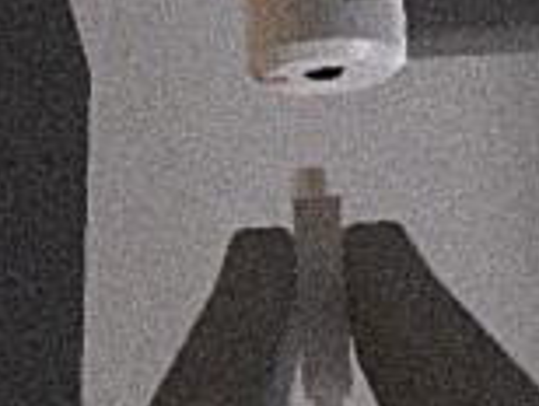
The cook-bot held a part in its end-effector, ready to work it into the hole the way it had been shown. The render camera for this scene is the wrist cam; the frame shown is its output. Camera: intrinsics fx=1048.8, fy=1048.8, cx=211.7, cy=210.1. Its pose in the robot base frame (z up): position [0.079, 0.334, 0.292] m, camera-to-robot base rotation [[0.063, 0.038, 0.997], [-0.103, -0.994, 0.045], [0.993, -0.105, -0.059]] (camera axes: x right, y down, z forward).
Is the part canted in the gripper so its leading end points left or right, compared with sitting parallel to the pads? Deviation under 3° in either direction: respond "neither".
neither
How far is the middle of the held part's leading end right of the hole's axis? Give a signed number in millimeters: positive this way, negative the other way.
-3.2
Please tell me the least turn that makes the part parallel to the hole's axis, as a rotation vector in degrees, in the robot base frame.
[0, 0, 0]
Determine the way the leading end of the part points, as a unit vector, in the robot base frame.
[0.11, 0.99, 0.05]
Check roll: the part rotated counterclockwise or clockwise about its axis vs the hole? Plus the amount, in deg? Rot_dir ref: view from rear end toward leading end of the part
Hard to tell from this view: somewhere between 23° clockwise and 15° counterclockwise. A closer look or another angle would help.
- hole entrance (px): [327, 73]
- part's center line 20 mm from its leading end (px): [320, 296]
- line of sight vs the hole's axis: 74°
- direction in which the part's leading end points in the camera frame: [-0.05, -0.99, 0.15]
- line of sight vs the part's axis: 79°
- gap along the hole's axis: 15.4 mm
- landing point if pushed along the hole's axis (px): [307, 74]
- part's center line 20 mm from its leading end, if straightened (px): [320, 296]
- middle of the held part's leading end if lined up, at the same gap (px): [333, 168]
